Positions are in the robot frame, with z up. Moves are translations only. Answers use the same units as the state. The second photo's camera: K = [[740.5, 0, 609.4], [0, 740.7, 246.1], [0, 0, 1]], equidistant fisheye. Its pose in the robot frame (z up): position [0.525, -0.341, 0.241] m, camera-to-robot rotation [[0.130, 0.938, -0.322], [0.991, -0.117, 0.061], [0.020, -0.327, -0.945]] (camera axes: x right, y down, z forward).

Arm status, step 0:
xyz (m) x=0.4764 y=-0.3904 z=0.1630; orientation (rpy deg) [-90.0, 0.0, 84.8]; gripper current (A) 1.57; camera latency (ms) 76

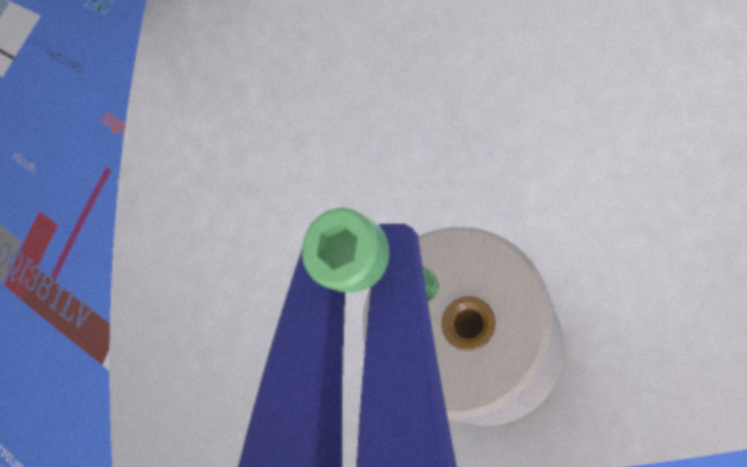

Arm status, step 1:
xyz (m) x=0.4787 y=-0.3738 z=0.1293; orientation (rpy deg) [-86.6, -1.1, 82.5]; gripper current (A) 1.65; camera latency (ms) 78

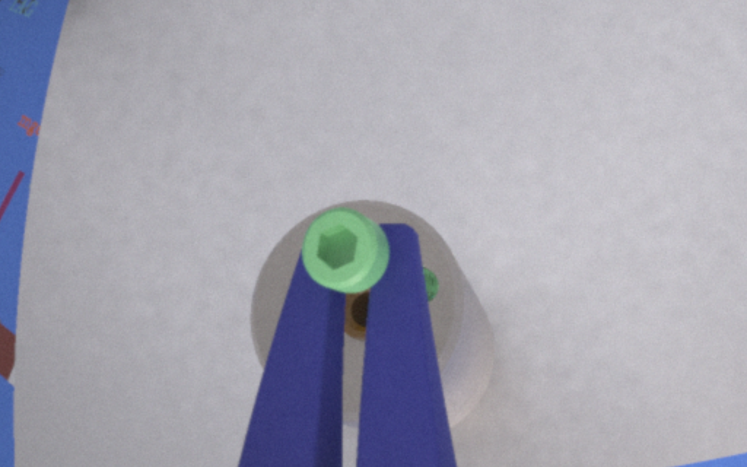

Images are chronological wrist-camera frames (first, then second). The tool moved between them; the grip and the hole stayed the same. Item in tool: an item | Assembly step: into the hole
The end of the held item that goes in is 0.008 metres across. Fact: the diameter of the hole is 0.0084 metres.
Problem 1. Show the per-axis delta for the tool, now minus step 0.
x=0.0023 y=0.0166 z=-0.0337
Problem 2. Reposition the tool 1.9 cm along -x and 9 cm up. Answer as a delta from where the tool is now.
x=-0.0190 y=0.0000 z=0.0900
